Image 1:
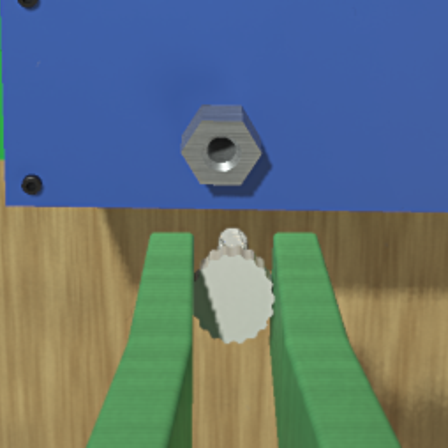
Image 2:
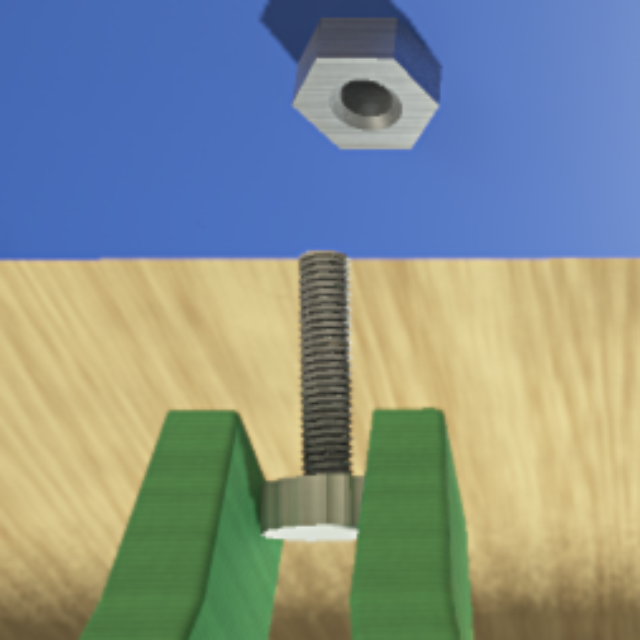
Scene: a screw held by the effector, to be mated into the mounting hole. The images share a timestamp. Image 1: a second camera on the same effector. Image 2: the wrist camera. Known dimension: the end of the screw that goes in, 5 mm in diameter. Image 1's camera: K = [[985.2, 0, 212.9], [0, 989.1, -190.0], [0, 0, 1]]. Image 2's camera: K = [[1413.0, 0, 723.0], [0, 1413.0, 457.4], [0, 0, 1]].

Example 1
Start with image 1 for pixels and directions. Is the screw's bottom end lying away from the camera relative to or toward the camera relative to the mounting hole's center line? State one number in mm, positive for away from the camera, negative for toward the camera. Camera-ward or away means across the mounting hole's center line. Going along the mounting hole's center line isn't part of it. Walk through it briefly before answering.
Image 1: tip at [232, 242], mounting hole at [221, 153]
Image 2: tip at [324, 257], mounting hole at [365, 105]
Let g be the gap along the axis, d the offset away from image 1's camera, and s the offset to the right in image 1
s ≈ 1.5 mm
In image 1 it looks 14.4 mm out along the axis: 0.52 g + 0.85 d - 0.01 s = 14.4
In image 2 it looks 15.0 mm out along the axis: 0.73 g - 0.66 d + 0.2 s = 15.0
Solving: g = 22.8 mm, d = 3.0 mm
Answer: +3.0
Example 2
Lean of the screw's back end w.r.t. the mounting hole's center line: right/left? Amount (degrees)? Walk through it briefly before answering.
Tip at [232, 242]
20 mm back along its center line: [232, 282]
If it were straight, that would be at [236, 328]
The difference has a component of 2.2 px left
At about 6.68 px/mm, that's 2.2 / 6.68 = 0.3 mm
Its back end leans asin(0.3 / 20) = 1° that way, so its tip points right
Answer: 1° left
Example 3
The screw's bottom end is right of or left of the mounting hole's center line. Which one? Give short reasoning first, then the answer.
Tip at [232, 242], mounting hole at [221, 153]
Gap along the axis ≈ 22.8 mm
Pushed straight in, it lands at [229, 166]
Its miss has a component of 7.8 px right
Scale that way ≈ 5.21 px/mm
Offset = 7.8 / 5.21 = 1.5 mm
Answer: Right
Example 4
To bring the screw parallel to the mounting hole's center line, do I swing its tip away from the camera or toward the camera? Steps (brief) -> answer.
Tip at [232, 242]
20 mm back along its center line: [232, 282]
If it were straight, that would be at [236, 328]
The difference has a component of 40.6 px toward the camera
At about 5.83 px/mm, that's 40.6 / 5.83 = 7.0 mm
Its back end leans asin(7.0 / 20) = 20° that way, so its tip points away from the camera
Answer: Toward
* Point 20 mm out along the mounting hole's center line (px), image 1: [223, 217]
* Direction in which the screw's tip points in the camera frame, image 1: [0.02, 0.14, 0.99]
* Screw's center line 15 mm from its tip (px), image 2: [326, 408]
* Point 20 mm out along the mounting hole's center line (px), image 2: [349, 253]
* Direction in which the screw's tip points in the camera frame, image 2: [-0.06, -0.98, 0.17]
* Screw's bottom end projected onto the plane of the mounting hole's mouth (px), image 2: [345, 86]
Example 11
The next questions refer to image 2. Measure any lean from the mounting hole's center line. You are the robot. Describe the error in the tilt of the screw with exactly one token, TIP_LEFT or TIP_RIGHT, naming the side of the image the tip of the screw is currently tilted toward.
TIP_LEFT
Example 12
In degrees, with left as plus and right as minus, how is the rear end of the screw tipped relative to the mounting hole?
-7°
